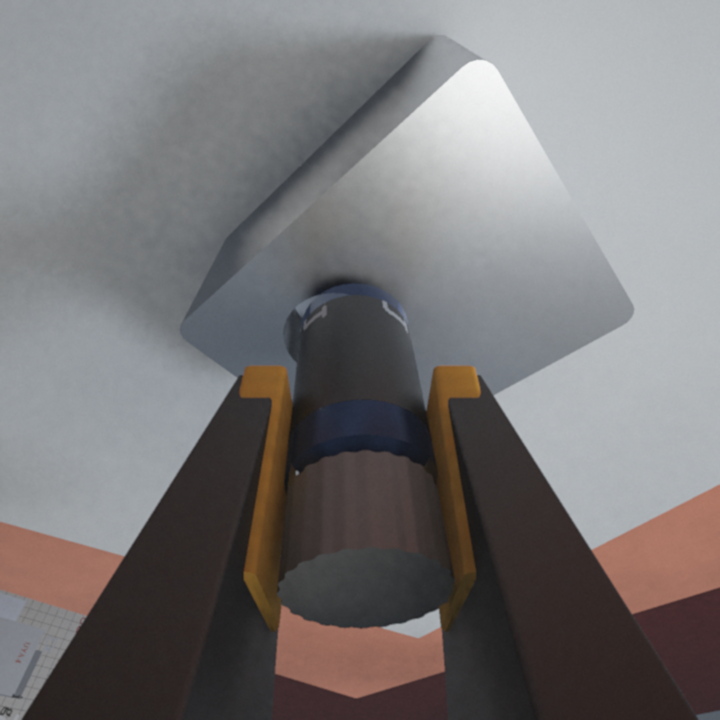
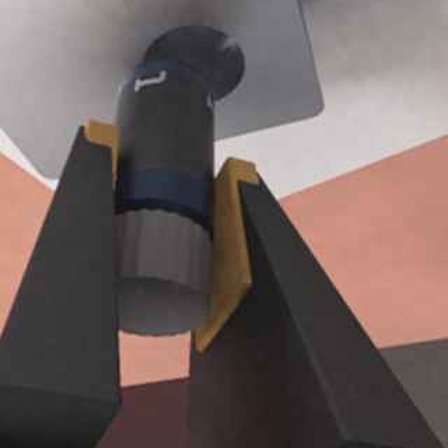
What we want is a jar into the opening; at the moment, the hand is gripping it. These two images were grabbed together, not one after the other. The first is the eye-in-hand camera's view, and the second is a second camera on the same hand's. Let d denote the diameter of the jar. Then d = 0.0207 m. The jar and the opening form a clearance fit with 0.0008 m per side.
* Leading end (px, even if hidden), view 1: [354, 324]
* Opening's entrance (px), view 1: [336, 338]
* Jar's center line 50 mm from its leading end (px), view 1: [365, 576]
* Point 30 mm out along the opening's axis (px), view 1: [328, 450]
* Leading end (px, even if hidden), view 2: [167, 91]
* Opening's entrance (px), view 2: [193, 67]
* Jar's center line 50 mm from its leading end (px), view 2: [148, 298]
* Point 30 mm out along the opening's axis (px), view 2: [194, 174]
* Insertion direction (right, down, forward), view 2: [0.04, -0.72, 0.69]
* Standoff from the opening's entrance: 3.0 mm
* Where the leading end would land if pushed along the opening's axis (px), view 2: [167, 82]
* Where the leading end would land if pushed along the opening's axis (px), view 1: [354, 315]
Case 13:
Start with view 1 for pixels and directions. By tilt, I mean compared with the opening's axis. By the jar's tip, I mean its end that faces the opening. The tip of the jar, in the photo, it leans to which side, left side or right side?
left
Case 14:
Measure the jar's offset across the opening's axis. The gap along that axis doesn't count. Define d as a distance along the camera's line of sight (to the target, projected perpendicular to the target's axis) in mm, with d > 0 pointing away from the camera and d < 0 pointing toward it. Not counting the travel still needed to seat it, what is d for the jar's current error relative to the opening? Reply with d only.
-6.0
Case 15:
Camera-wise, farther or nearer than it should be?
Nearer
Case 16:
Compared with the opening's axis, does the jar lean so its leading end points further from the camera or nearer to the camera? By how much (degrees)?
0 degrees
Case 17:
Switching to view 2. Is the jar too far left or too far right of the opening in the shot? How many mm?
Left, 5.7 mm
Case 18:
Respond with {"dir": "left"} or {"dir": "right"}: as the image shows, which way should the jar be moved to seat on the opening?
{"dir": "right"}
